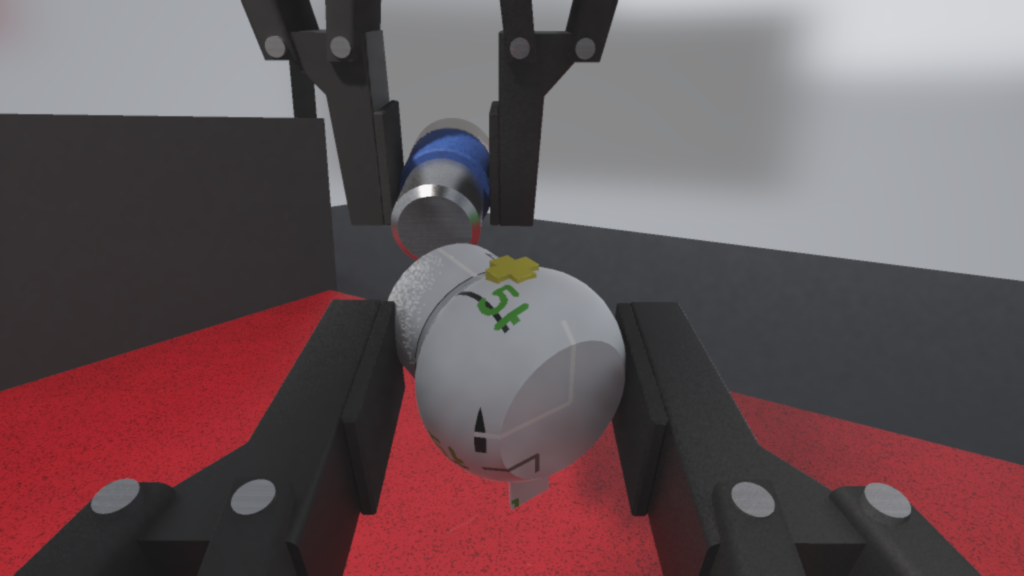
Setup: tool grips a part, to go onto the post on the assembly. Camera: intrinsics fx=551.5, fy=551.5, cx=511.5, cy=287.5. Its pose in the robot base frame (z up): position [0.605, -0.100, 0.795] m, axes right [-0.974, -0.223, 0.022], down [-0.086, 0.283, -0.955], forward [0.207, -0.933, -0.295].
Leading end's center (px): (449, 309)
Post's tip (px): (434, 230)
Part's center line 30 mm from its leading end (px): (537, 386)
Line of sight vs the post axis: 28°
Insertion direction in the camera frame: [0.00, -0.54, 0.84]
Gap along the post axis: 29.8 mm
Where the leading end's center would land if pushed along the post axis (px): (461, 240)
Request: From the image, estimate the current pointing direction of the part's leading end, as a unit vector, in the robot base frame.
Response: [0.74, -0.66, 0.15]
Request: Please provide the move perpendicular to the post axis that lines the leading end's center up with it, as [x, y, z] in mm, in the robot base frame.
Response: [6.0, 2.1, 2.6]
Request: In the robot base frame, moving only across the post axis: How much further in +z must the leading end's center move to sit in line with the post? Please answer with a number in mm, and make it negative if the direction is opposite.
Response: 2.6
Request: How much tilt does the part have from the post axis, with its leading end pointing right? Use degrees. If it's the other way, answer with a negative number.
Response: -33
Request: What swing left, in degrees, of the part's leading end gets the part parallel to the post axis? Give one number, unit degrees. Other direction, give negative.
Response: -33
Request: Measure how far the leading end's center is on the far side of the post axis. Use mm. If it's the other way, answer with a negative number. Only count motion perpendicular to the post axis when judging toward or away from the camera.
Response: 1.2
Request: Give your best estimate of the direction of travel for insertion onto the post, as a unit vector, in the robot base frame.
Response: [0.22, -0.94, 0.26]
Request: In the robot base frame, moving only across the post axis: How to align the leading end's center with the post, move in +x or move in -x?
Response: +x
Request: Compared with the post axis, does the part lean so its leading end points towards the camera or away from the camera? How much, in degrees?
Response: Away, 13°
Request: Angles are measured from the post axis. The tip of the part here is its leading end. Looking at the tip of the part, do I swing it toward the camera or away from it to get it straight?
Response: Toward
